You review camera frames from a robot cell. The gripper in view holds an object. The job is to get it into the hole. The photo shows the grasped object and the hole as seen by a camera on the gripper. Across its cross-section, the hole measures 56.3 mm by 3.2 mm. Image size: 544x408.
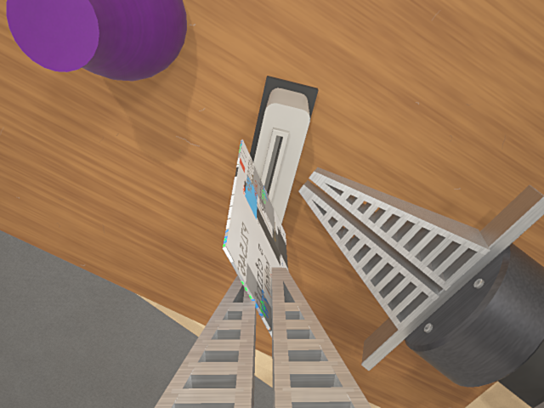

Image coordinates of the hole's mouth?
(266, 189)
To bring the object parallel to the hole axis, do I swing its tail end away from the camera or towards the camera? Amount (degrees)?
1° towards
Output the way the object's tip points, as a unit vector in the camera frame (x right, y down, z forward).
[-0.02, -0.46, 0.89]
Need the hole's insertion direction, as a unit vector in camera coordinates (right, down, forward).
[0.04, -0.43, 0.90]
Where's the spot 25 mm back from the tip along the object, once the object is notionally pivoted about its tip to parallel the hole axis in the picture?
(260, 213)
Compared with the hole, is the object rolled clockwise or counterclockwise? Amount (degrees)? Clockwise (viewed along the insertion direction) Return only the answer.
35° counterclockwise
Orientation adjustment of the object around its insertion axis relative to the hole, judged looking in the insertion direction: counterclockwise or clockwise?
clockwise
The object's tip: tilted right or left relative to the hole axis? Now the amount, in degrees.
4° left
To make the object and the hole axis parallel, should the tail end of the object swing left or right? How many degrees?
4° left
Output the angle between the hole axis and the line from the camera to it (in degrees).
24
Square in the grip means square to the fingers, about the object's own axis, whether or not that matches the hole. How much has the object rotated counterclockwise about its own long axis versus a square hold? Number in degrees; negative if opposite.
+22
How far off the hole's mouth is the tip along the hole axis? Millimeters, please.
8 mm
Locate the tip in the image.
(264, 189)
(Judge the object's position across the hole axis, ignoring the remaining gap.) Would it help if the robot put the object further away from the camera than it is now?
Yes
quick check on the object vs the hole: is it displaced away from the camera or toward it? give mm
toward the camera, 3 mm
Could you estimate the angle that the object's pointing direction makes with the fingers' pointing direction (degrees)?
0
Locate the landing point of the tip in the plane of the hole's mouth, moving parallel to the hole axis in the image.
(265, 183)
